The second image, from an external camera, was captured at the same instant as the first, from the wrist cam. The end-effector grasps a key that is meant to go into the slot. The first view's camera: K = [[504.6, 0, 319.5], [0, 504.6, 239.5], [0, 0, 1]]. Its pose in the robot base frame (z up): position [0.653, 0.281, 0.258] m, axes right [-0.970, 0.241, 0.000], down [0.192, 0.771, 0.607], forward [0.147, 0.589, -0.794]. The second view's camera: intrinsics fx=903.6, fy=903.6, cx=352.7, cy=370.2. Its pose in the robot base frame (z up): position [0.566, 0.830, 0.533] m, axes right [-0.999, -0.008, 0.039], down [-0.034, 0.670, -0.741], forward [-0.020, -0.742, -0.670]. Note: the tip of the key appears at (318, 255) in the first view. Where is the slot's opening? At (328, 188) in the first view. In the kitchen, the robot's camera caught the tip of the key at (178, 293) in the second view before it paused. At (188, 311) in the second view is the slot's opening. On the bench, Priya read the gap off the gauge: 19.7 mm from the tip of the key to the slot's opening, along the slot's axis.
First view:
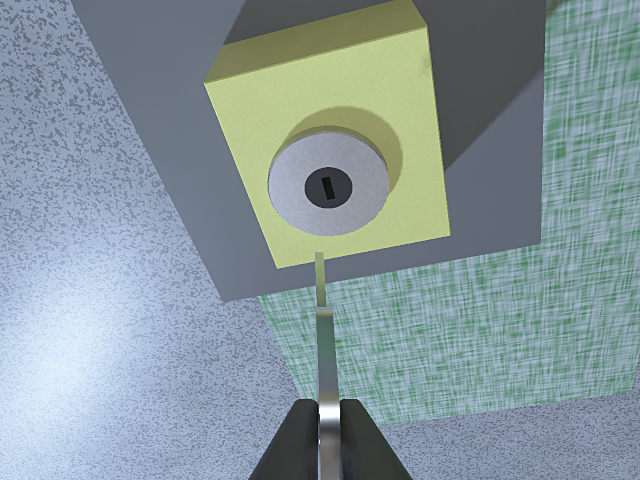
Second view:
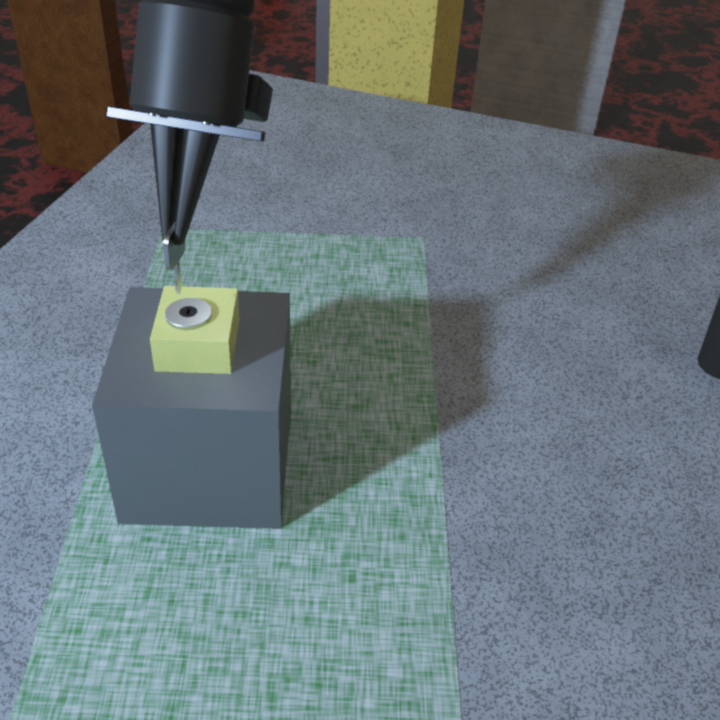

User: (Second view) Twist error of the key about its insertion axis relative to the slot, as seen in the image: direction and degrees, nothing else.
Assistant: clockwise 14°
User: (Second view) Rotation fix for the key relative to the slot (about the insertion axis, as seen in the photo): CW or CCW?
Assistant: CCW
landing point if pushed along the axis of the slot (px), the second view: (181, 316)
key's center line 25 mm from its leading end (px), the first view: (322, 337)
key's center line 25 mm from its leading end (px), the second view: (176, 262)
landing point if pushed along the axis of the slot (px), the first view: (318, 208)
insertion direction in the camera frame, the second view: [-0.04, 0.74, 0.67]
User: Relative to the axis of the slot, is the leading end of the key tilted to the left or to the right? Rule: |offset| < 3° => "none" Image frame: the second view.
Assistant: none
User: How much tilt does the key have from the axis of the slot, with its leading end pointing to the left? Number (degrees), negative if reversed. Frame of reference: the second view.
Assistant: +1
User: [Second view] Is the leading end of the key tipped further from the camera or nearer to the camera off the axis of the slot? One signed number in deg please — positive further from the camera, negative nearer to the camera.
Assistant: +2
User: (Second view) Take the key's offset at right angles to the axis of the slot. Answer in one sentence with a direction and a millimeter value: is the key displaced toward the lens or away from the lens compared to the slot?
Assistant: It is displaced 4.5 mm toward the lens.
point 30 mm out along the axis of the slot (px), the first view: (330, 263)
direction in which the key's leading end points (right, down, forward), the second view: [-0.07, 0.72, 0.69]
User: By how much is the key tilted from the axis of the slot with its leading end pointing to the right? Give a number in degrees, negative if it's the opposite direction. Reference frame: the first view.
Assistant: -2
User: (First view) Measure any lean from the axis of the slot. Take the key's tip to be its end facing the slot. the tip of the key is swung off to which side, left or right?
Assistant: left
